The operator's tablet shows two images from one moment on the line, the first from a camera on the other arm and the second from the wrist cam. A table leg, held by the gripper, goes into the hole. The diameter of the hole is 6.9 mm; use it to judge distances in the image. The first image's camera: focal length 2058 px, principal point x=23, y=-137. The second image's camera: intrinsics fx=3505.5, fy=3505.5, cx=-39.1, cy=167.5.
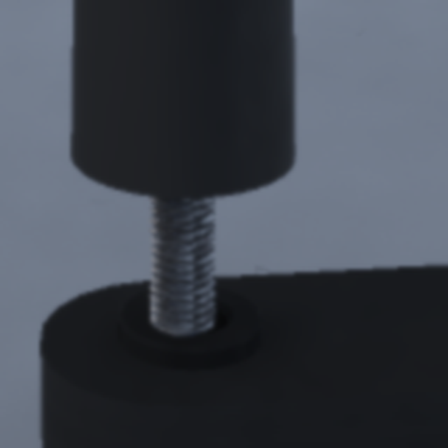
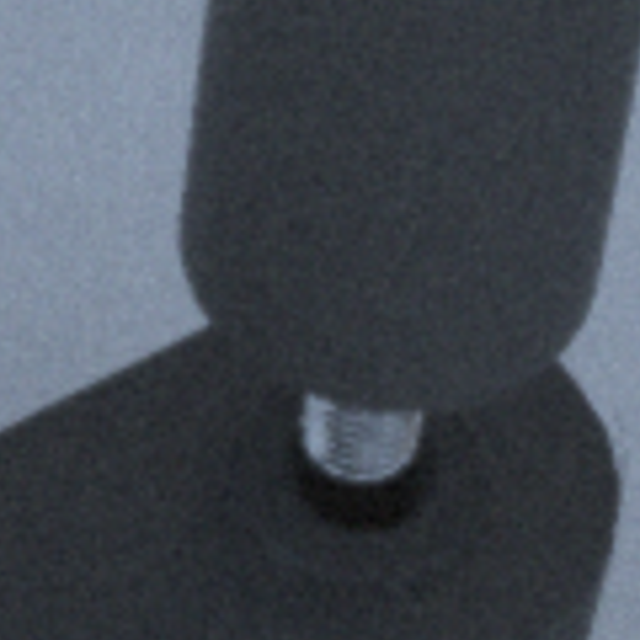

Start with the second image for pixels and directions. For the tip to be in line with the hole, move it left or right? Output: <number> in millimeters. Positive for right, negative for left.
0.4
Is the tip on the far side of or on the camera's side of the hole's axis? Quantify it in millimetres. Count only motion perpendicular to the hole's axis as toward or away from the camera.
Far side, 1.9 mm
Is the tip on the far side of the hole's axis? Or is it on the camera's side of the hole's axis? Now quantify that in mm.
Far side, 1.9 mm
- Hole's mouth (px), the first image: x=190, y=314
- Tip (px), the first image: x=182, y=321
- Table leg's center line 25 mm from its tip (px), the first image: x=182, y=63
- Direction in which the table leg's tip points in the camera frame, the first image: [0.02, 0.97, 0.25]
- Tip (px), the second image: x=358, y=435
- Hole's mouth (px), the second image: x=361, y=469
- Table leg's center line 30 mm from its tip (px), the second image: x=417, y=57
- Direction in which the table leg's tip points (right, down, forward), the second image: [0.00, 0.63, 0.78]
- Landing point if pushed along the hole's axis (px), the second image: x=358, y=437
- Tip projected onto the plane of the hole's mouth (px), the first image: x=182, y=323
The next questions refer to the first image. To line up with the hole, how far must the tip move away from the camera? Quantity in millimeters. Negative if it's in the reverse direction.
1.8
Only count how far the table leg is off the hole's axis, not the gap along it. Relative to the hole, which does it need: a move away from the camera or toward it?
away
